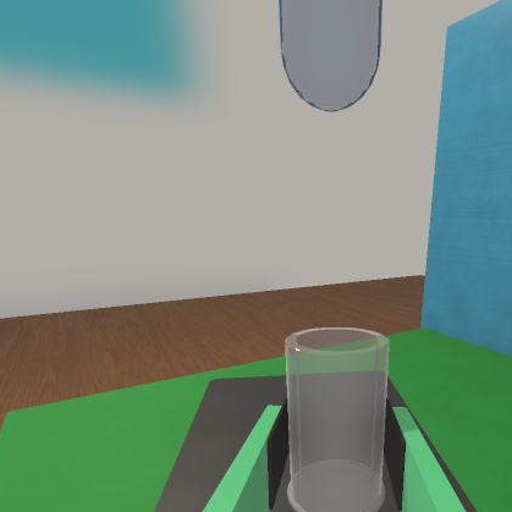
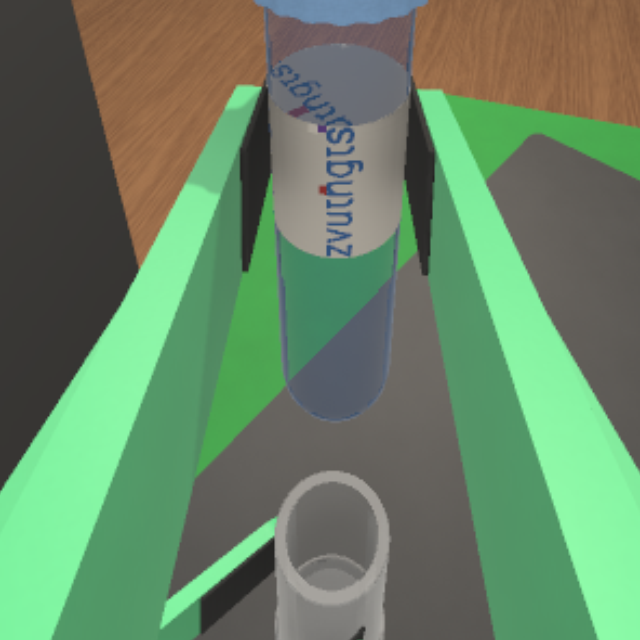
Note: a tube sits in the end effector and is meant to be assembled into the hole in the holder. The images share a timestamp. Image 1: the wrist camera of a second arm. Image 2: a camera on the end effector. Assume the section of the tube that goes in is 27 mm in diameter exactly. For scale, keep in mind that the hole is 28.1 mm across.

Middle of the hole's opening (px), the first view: (337, 338)
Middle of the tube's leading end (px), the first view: (331, 108)
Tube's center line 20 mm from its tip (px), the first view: (330, 20)
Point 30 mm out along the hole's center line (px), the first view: (337, 245)
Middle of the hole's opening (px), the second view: (332, 533)
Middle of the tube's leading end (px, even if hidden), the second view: (335, 390)
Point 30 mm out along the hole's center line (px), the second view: (333, 479)
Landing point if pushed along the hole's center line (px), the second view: (332, 522)
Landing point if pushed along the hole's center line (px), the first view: (330, 337)
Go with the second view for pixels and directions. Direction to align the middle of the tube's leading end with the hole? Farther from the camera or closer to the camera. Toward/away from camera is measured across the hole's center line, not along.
Closer
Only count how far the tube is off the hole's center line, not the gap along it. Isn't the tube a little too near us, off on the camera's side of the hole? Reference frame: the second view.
No
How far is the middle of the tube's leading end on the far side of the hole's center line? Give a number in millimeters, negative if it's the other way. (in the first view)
2
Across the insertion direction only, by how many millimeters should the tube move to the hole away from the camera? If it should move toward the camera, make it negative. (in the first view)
-2 mm
